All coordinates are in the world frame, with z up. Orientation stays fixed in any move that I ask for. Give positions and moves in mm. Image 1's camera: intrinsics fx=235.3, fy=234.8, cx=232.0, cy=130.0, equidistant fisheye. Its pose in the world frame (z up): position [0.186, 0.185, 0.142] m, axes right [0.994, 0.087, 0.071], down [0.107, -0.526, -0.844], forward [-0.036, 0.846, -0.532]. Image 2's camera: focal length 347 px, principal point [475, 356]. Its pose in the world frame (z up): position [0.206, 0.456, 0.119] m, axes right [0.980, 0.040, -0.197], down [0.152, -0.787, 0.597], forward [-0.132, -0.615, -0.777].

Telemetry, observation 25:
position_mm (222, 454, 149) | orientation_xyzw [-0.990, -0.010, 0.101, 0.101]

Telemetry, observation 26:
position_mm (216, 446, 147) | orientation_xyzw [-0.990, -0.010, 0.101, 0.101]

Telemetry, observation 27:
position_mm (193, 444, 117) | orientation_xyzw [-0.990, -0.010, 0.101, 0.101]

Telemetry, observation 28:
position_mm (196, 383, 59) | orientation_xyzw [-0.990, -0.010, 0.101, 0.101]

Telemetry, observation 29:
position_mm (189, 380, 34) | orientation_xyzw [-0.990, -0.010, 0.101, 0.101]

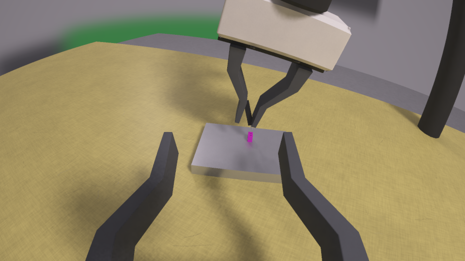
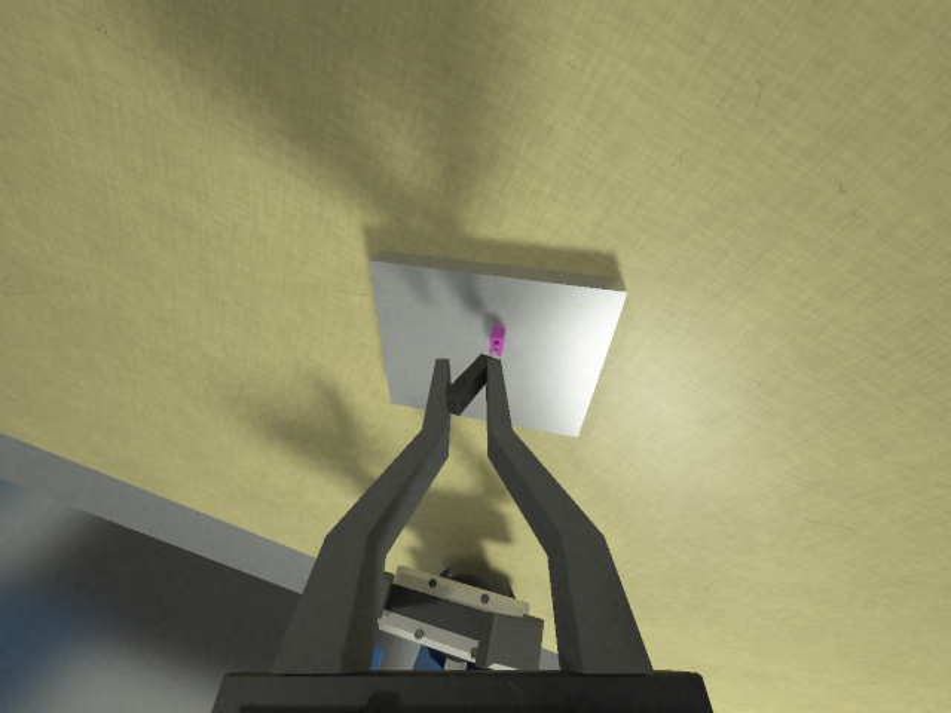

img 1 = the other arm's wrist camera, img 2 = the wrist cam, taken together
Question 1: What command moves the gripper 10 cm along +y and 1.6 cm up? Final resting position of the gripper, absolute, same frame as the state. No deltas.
(189, 480, 50)

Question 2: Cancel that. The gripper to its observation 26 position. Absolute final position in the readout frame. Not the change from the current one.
(216, 446, 147)

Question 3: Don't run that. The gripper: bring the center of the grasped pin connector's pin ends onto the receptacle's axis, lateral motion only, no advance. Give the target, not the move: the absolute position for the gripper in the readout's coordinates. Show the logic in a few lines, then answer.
Now at (189, 380, 34)
Move by (-1, 0, 0)
x: 189 - 1 = 188
y: 380 + 0 = 380
z: 34 + 0 = 34
So: (188, 380, 34)
